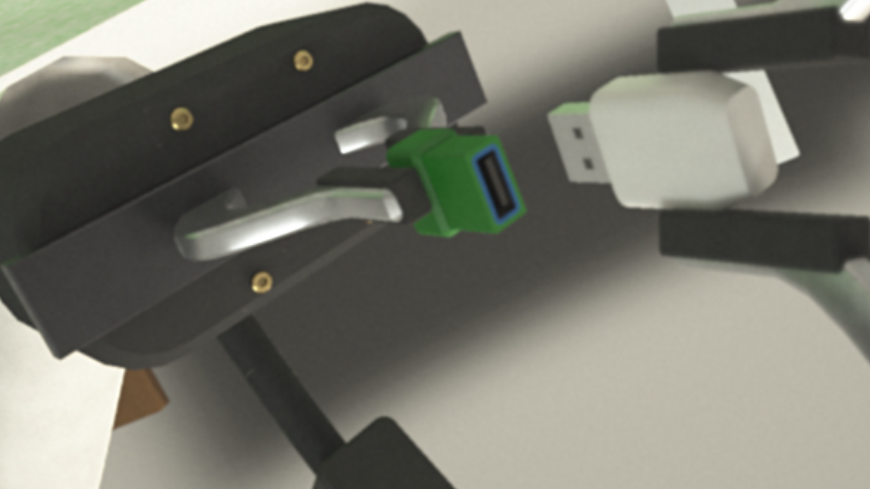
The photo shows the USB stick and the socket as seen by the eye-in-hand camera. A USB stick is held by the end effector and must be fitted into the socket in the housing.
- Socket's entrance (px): [496, 184]
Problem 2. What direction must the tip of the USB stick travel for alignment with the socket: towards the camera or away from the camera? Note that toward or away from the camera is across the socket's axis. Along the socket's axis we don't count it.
Away
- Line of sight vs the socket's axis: 40°
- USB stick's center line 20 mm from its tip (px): [663, 141]
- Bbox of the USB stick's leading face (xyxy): [546, 103, 587, 182]
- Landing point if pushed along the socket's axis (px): [478, 143]
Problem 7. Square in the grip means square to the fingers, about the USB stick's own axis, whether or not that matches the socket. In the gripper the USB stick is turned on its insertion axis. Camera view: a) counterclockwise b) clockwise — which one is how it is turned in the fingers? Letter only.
a
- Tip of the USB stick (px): [567, 142]
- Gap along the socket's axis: 22.7 mm
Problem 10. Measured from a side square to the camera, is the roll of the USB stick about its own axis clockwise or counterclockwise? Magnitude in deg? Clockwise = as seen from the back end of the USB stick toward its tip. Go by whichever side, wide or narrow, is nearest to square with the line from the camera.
25° counterclockwise
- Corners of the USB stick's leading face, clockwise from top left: [546, 114], [564, 103], [587, 169], [569, 182]
